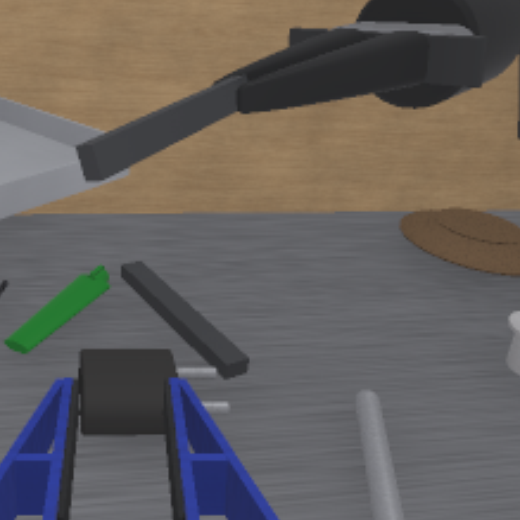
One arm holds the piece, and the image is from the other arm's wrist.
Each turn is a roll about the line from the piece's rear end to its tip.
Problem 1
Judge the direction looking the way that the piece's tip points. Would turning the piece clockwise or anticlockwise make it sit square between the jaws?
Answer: Anticlockwise
